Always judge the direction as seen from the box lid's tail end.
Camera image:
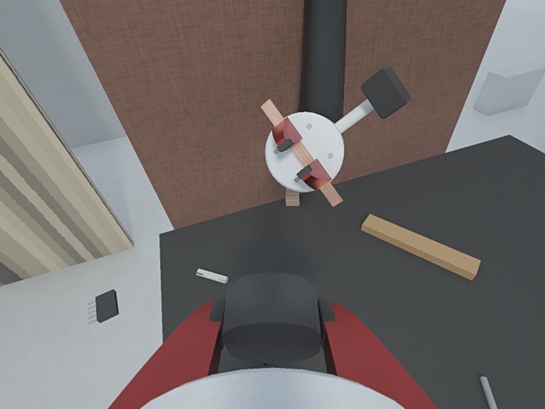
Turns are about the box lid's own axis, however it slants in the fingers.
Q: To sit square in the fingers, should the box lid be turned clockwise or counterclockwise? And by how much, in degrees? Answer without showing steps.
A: 4.9° clockwise
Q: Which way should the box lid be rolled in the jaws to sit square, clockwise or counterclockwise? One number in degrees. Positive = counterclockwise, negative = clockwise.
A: -4.9
